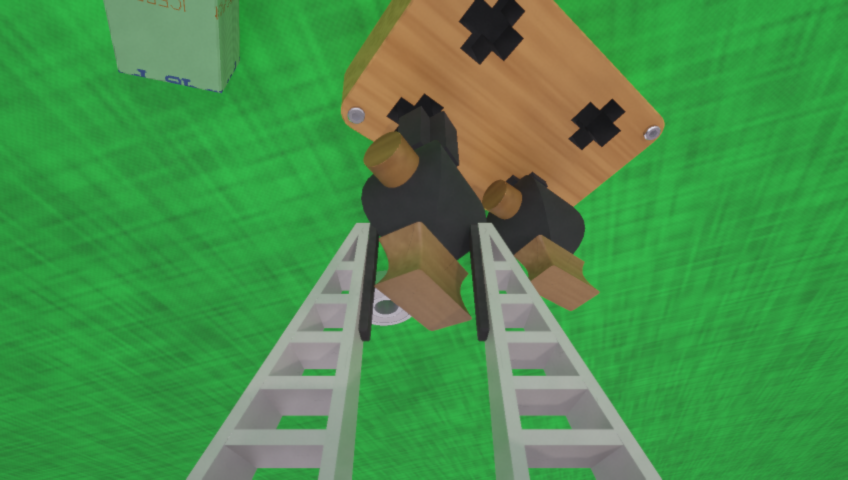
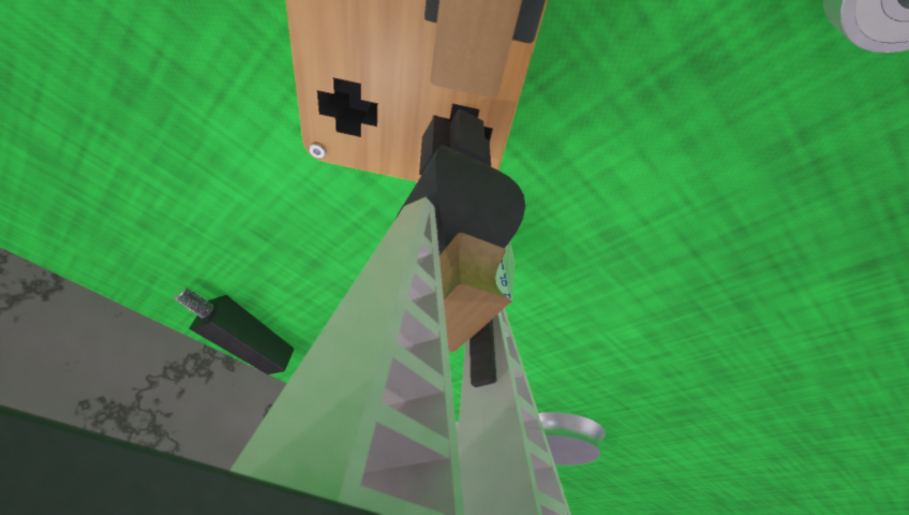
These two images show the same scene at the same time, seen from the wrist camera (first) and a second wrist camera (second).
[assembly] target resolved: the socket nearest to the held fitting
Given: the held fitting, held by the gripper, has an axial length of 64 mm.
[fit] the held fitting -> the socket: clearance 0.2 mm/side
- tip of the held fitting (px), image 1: (425, 131)
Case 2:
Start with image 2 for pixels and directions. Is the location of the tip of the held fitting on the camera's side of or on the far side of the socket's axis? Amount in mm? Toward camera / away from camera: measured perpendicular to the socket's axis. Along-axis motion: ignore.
camera's side, 2.1 mm
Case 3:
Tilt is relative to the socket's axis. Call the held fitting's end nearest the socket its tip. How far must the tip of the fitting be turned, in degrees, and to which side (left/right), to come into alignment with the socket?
8 degrees, right
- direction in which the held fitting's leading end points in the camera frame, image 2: [0.00, -0.77, 0.64]
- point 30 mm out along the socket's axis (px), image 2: (446, 196)
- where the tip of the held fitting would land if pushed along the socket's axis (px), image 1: (423, 123)
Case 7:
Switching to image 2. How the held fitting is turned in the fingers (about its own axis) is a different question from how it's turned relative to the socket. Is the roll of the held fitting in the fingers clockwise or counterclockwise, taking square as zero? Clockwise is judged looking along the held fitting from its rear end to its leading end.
counterclockwise
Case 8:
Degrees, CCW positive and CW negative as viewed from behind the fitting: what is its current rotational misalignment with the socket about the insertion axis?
-20°
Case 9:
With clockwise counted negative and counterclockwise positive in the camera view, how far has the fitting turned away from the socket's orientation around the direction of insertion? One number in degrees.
-20°
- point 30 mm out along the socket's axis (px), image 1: (425, 175)
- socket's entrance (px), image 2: (460, 133)
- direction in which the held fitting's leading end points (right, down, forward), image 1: [0.00, -0.77, 0.64]
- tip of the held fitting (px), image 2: (455, 137)
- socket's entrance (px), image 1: (416, 122)
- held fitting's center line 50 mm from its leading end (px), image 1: (425, 254)
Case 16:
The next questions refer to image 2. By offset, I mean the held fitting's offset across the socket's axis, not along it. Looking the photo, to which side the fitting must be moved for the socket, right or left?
Right
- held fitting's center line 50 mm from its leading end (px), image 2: (456, 268)
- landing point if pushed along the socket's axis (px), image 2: (458, 126)
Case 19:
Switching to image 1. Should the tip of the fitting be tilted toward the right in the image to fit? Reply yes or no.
no
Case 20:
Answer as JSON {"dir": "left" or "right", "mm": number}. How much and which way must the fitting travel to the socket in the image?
{"dir": "left", "mm": 2.3}
